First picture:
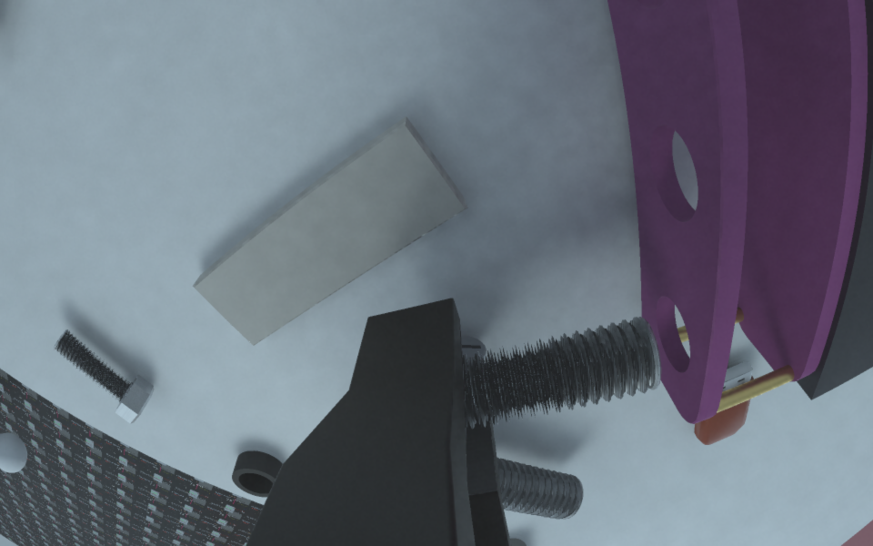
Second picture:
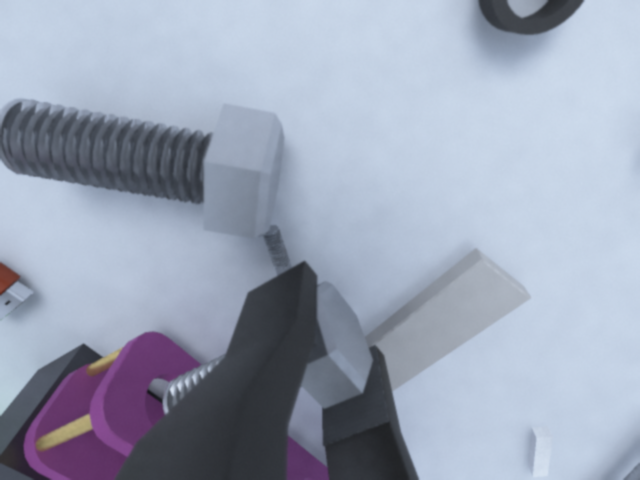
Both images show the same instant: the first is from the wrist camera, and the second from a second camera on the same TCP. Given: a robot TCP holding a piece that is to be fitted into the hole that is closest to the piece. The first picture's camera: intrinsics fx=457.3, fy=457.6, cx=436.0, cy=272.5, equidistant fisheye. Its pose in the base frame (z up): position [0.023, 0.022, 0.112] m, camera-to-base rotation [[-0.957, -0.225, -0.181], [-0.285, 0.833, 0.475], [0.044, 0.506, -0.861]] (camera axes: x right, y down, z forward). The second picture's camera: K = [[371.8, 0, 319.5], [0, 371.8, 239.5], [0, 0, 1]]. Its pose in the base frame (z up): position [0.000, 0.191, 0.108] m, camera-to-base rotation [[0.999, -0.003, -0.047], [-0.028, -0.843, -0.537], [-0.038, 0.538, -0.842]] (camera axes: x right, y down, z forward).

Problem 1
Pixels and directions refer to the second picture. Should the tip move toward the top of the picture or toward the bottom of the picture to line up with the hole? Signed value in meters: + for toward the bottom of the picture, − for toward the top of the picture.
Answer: -0.0026
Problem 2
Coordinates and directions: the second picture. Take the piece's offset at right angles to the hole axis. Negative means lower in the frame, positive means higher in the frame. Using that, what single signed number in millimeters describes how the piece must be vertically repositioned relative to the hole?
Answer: +2.6 mm
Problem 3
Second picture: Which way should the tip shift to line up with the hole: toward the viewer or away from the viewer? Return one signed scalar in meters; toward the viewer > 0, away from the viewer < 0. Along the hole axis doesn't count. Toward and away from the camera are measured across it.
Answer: -0.0028
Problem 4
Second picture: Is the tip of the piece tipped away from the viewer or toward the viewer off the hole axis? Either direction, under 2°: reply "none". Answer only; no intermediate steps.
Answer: Toward
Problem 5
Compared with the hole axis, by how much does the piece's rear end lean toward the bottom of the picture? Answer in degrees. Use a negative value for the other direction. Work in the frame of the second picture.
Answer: -1
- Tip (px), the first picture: (648, 352)
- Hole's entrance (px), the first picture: (672, 334)
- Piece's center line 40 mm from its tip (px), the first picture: (497, 386)
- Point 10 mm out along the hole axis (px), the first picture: (638, 345)
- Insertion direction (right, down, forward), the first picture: [0.96, -0.25, -0.10]
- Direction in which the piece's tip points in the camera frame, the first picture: [0.97, -0.20, -0.13]
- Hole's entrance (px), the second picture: (170, 402)
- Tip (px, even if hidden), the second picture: (184, 405)
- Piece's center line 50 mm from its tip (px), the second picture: (303, 350)
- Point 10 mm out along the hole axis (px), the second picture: (190, 394)
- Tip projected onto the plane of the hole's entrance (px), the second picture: (166, 412)
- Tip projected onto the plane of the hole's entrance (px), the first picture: (678, 343)
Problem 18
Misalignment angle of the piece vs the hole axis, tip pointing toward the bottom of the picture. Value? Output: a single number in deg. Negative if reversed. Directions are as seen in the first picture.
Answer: 3
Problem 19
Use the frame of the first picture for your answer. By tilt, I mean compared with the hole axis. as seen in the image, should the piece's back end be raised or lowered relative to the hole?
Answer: it should be lowered.
